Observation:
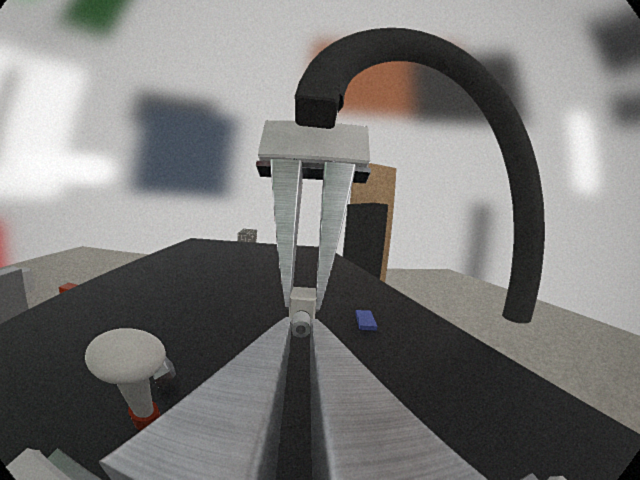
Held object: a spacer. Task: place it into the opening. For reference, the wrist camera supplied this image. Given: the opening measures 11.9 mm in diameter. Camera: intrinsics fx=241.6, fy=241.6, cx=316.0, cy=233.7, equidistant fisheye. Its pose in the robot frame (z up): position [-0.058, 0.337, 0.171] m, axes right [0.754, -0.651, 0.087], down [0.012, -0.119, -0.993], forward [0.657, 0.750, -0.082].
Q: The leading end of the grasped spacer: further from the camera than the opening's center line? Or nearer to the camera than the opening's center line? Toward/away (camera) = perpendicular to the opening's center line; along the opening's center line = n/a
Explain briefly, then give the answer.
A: Leading end at (301, 319), opening at (302, 317)
Gap along the axis ≈ 22.9 mm
Pushed straight in, it lands at (303, 308)
Its miss has a component of 9.0 px nearer to the camera
Scale that way ≈ 1.26 px/mm
Offset = 9.0 / 1.26 = 7.1 mm
Answer: Nearer
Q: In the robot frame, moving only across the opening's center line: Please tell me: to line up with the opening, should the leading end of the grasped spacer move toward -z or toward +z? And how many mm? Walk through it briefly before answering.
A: Move to the right ≈ 0.3 mm, along [0.75, -0.66, -0.06]
Move further from the camera ≈ 7.2 mm, along [-0.10, -0.02, -0.99]
z: 0.3 × -0.06 + 7.2 × -0.99 = -7.1 mm
Answer: 7.1 mm -z
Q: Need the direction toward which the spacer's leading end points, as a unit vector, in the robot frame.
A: [0.63, 0.78, -0.05]
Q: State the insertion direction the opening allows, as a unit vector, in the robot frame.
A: [0.65, 0.76, -0.08]
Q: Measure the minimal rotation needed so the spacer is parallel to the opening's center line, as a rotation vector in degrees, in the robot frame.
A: [-1, 1, -2]
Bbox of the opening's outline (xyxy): [294, 310, 310, 325]
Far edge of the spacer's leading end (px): (300, 327)
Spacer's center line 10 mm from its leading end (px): (301, 325)
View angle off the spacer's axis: 22 degrees
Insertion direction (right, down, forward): [-0.01, 0.00, 1.00]
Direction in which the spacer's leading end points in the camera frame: [-0.04, -0.04, 1.00]
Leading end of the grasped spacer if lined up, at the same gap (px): (300, 329)
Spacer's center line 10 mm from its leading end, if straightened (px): (300, 324)
